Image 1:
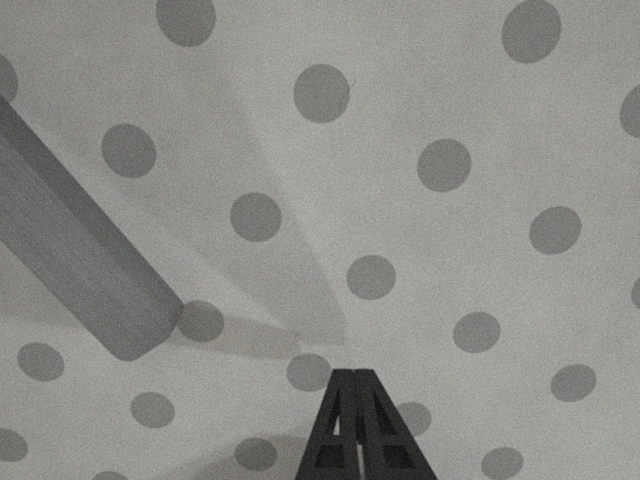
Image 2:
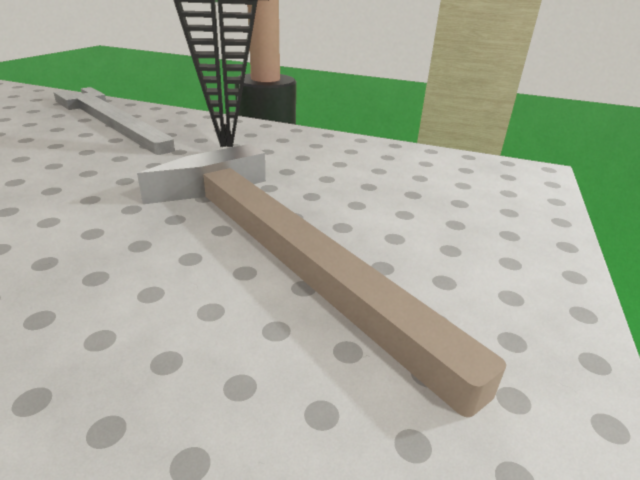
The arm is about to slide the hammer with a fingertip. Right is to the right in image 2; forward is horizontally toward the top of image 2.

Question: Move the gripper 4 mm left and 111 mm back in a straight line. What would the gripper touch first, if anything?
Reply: The hammer
